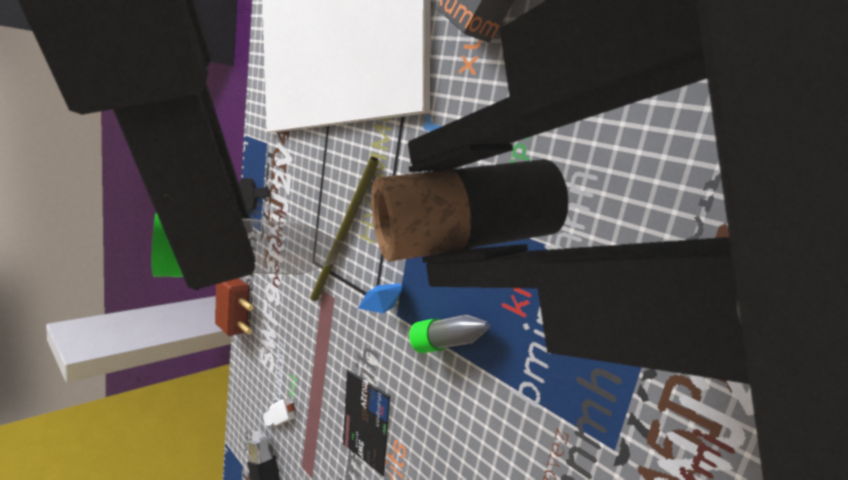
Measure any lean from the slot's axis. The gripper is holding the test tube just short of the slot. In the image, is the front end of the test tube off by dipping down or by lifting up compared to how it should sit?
down

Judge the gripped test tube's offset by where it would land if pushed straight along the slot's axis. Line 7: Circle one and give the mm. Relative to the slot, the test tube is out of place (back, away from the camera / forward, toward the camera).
Back, away from the camera, 1.9 mm

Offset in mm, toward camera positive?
-1.9 mm

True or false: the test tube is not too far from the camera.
False

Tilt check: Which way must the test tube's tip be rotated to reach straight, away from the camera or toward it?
The tip must be rotated 6° toward the camera.

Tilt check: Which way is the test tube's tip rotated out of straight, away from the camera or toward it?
The tip is rotated 6° away from the camera.

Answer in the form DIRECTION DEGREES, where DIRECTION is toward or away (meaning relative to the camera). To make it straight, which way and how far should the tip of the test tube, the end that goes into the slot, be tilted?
toward 6

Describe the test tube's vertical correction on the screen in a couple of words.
Move it up

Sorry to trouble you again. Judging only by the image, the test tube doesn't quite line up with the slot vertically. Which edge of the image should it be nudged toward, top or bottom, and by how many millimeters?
Top, 6.5 mm

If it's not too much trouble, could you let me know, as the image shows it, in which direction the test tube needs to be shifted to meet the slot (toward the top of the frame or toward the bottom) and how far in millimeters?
Toward the top of the frame, 6.5 mm
